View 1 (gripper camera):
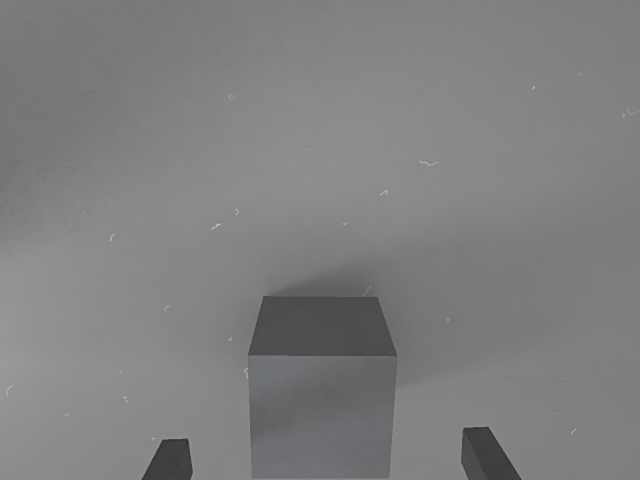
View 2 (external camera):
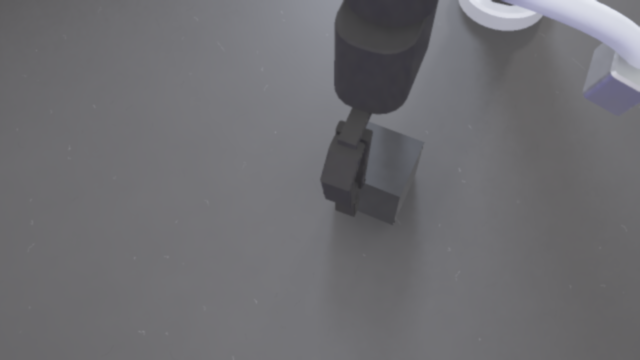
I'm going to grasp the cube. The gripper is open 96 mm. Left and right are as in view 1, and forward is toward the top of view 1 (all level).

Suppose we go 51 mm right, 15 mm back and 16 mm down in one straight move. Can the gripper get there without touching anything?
No
